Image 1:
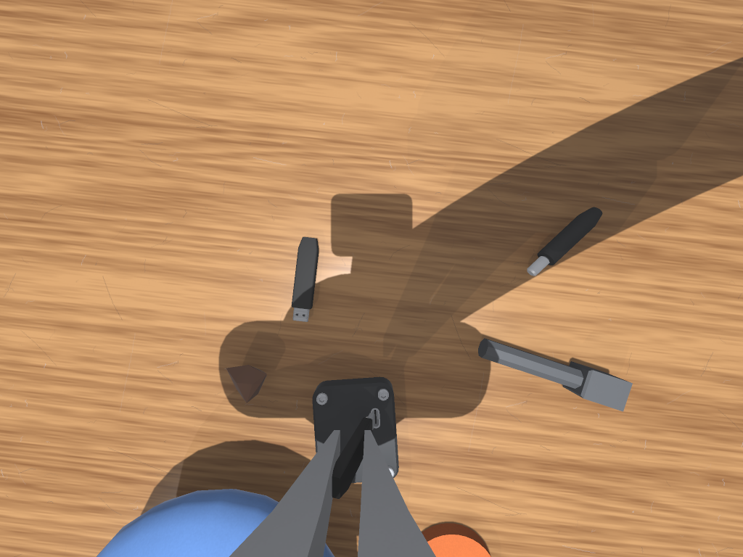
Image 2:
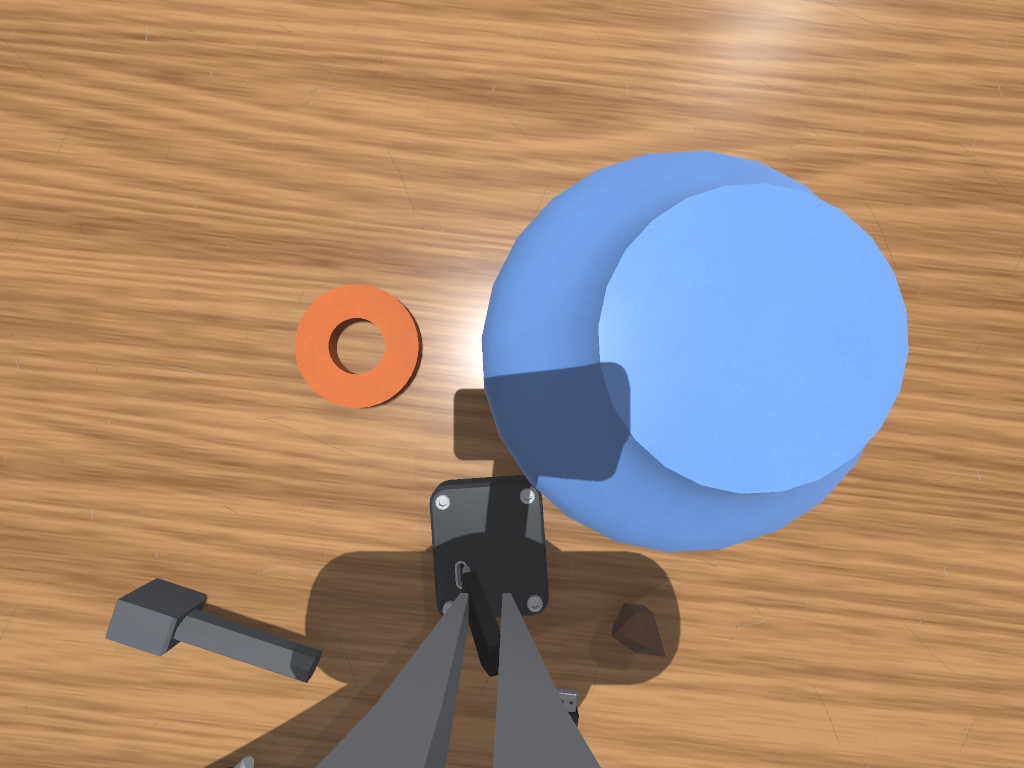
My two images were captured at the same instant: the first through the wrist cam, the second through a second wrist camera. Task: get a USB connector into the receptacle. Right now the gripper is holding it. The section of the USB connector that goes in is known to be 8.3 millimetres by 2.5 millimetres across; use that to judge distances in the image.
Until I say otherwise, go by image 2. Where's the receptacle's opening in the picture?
(461, 574)
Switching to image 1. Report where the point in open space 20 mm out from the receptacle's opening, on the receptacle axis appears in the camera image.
(376, 441)
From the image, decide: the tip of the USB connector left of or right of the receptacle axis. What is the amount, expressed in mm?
1.9 mm left
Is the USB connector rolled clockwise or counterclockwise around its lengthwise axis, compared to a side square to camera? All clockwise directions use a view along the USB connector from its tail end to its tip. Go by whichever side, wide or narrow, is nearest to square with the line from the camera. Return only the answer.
counterclockwise
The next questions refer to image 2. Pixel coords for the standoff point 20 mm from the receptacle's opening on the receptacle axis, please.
(452, 607)
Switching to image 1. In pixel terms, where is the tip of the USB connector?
(371, 420)
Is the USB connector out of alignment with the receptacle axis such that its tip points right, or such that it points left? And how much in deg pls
16° right
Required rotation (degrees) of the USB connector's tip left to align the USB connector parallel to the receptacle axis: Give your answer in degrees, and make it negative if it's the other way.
16
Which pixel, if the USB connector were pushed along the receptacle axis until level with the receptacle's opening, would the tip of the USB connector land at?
(371, 418)
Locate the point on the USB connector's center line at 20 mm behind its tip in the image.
(358, 444)
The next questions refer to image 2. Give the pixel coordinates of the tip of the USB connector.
(465, 576)
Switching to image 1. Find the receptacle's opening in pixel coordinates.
(375, 418)
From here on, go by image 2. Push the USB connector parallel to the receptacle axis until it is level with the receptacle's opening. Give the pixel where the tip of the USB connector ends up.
(466, 574)
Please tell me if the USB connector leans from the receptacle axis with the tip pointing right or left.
left
